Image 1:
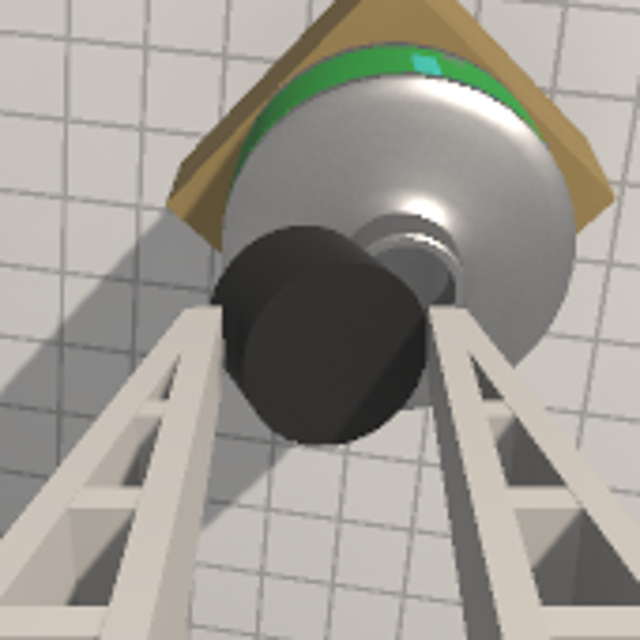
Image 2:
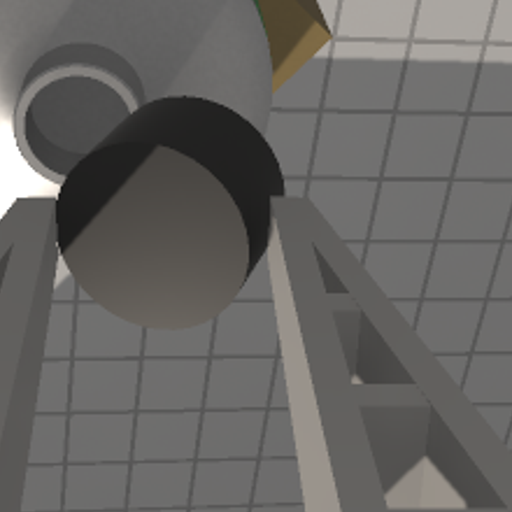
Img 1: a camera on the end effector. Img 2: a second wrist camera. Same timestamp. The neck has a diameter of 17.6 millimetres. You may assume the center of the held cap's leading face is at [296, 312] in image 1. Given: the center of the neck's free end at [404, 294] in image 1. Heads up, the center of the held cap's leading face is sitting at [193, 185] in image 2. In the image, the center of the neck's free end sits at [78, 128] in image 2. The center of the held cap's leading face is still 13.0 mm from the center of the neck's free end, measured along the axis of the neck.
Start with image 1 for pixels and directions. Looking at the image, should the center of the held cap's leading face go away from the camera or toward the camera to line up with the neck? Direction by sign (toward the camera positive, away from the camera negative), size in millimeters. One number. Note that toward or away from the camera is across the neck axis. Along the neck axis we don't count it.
-4
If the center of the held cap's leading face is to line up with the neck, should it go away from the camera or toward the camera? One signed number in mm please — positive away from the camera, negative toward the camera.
4
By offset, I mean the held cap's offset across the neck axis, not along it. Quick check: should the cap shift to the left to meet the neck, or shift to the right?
It should shift to the right.
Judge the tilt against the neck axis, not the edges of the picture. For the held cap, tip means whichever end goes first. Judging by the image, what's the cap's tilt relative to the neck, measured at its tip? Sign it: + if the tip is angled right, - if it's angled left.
-20°
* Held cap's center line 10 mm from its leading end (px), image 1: [322, 340]
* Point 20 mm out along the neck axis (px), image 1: [414, 355]
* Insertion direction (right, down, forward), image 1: [0.00, -0.44, 0.90]
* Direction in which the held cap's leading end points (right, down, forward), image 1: [-0.35, -0.38, 0.86]
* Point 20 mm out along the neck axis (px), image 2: [68, 186]
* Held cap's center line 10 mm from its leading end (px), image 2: [165, 219]
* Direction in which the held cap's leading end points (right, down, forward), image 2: [0.35, -0.44, 0.83]
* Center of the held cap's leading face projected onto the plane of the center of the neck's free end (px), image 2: [191, 148]
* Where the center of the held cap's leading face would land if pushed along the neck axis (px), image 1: [298, 275]
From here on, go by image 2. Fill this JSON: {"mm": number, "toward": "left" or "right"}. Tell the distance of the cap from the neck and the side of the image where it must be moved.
{"mm": 15, "toward": "left"}
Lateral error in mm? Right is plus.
15 mm
